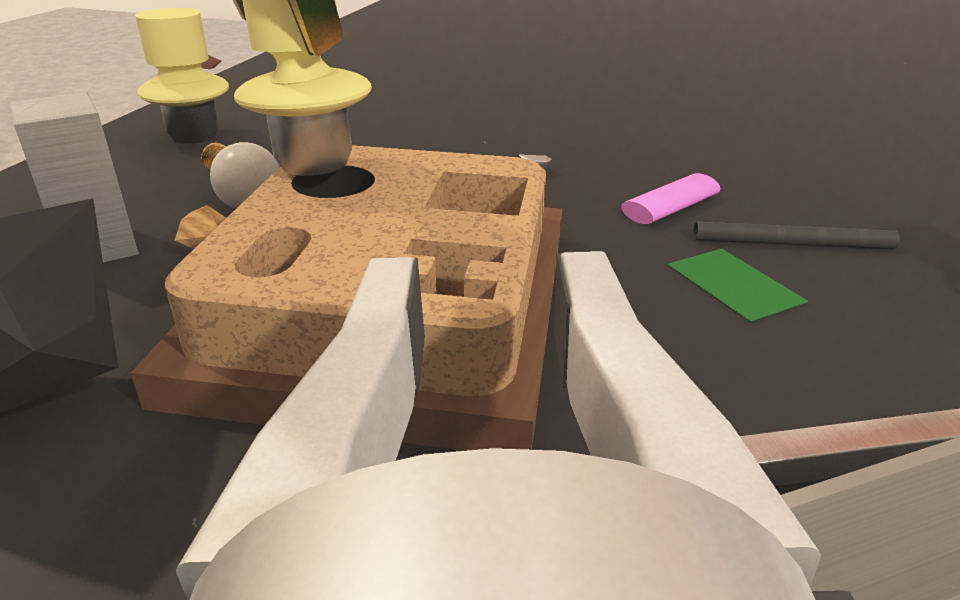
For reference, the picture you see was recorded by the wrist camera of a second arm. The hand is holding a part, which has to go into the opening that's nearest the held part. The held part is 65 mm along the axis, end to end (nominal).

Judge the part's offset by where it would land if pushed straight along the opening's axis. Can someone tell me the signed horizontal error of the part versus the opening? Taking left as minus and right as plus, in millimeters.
-5.8 mm

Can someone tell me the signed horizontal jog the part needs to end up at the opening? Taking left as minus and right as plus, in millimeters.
+5.8 mm

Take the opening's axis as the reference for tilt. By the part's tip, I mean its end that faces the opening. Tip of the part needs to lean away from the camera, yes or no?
Yes

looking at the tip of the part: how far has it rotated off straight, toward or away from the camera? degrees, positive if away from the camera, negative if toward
-4°

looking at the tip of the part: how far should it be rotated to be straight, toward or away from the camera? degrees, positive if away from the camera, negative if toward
+4°

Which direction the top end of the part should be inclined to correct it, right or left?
It should be inclined to the right.

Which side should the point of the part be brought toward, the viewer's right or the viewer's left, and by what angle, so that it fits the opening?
The viewer's left, 2°

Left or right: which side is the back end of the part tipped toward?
Left

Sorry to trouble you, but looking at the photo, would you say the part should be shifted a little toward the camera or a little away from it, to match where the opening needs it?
toward

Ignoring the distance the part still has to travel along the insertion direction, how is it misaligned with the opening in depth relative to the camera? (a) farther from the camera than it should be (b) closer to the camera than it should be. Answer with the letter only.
a

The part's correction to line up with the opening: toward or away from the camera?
Toward
